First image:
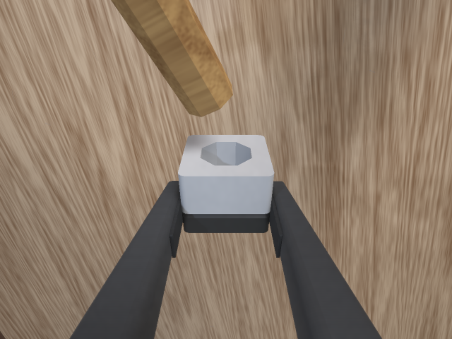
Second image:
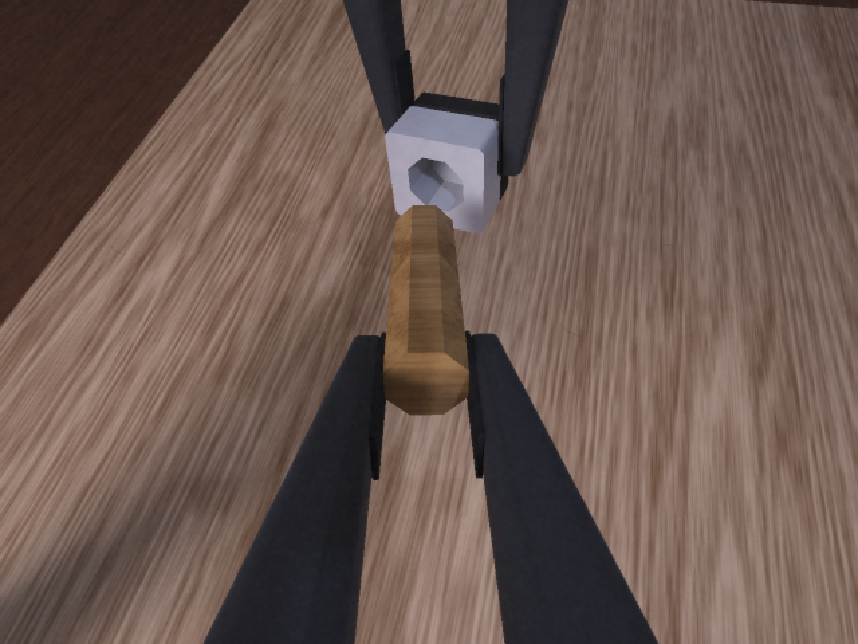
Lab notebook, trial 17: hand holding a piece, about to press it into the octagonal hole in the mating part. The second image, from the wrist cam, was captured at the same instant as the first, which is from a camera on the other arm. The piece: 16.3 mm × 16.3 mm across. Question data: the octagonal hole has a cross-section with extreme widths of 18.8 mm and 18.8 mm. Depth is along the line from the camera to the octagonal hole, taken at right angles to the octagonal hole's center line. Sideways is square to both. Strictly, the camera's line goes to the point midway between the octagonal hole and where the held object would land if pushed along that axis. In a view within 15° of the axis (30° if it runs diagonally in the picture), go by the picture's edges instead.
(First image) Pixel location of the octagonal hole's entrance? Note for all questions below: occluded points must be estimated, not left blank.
[226, 152]
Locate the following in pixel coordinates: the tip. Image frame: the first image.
[210, 99]
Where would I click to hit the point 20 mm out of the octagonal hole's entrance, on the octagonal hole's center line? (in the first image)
[226, 100]
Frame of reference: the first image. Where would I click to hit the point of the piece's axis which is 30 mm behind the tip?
[159, 13]
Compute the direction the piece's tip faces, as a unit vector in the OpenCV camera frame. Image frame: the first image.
[0.42, 0.63, 0.65]
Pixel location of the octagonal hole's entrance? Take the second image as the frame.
[435, 185]
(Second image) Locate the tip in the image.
[424, 231]
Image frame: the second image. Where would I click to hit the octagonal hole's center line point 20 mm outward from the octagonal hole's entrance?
[408, 225]
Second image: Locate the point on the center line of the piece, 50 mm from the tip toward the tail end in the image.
[425, 337]
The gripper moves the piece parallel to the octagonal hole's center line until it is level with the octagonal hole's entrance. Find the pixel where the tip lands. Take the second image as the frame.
[451, 190]
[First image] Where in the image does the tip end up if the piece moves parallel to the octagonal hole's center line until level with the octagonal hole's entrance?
[212, 152]
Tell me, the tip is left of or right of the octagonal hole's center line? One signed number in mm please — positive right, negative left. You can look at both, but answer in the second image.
+4.9
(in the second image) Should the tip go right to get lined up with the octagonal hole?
No
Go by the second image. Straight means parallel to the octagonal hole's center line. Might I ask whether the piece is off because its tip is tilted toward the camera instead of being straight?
No
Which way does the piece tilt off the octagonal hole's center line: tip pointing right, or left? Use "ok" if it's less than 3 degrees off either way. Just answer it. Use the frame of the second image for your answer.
Left
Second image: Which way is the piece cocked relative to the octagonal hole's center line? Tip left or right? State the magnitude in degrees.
Left, 14 degrees
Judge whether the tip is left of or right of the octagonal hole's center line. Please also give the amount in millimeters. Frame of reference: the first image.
Left, 5.3 mm
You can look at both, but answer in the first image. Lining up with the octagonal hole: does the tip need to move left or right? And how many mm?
Right, 5.3 mm
